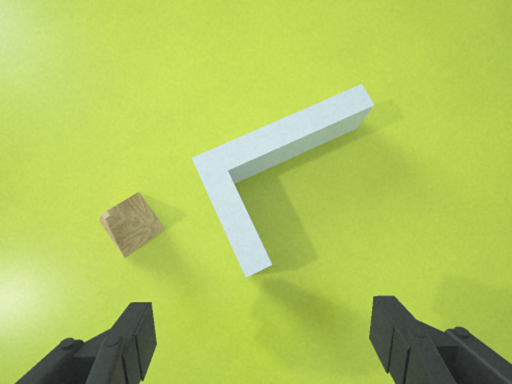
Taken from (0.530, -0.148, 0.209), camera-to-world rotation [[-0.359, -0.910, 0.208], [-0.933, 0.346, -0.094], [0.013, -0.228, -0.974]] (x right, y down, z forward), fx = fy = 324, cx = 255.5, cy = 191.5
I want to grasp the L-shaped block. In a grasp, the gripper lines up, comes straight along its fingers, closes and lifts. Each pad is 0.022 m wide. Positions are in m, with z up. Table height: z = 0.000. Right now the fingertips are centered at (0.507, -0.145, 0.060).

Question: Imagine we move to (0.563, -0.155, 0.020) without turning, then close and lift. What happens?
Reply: It's held firmly, and lifts cleanly.

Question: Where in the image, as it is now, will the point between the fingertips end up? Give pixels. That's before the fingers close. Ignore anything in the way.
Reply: (242, 210)

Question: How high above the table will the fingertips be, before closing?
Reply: 0.020 m

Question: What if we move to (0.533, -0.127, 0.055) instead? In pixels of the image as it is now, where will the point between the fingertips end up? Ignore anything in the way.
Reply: (205, 279)

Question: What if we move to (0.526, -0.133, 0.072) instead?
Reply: (221, 291)
